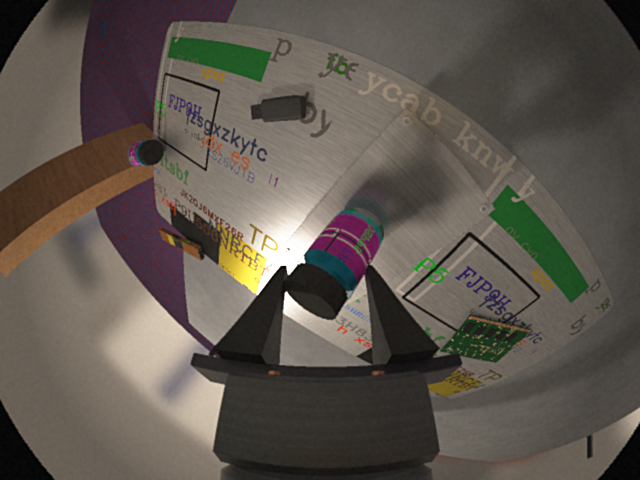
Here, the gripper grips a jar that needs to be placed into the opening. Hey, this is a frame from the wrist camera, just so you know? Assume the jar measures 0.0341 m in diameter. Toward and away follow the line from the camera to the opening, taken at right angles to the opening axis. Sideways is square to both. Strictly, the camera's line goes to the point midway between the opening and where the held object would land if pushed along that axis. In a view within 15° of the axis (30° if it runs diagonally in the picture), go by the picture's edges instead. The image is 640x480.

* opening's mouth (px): (357, 231)
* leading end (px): (358, 229)
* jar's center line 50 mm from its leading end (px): (315, 291)
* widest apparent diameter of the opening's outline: 53 px
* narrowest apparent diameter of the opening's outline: 44 px
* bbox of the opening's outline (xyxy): [333, 207, 383, 253]
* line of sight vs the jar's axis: 50.2 deg
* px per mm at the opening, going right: 1.5
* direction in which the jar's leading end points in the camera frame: [0.52, -0.65, 0.55]
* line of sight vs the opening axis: 33.7 deg
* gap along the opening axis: 5.7 mm
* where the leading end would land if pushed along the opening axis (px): (361, 225)

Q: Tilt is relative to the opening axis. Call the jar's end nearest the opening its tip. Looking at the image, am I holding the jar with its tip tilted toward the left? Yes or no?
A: No

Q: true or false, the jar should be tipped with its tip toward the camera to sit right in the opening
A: false

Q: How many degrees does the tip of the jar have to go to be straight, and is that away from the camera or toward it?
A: 17.0°, away from the camera

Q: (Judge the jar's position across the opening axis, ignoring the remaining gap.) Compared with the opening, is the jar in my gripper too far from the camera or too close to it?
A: It's too close to the camera.
